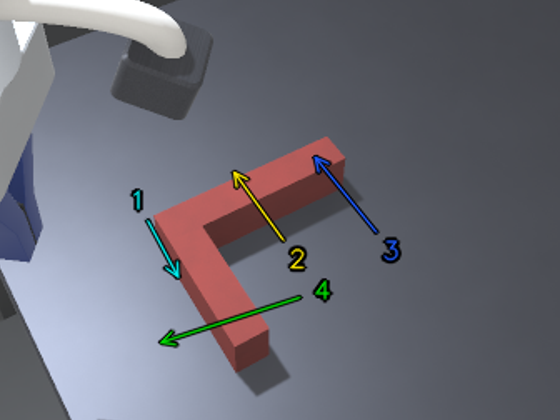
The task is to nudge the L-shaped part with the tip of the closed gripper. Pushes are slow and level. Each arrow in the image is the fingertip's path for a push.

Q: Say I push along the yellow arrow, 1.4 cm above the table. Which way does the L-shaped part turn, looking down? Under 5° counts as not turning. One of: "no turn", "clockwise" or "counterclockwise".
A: counterclockwise

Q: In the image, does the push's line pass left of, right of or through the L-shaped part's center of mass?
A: Right of it

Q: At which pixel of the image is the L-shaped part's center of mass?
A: (240, 236)
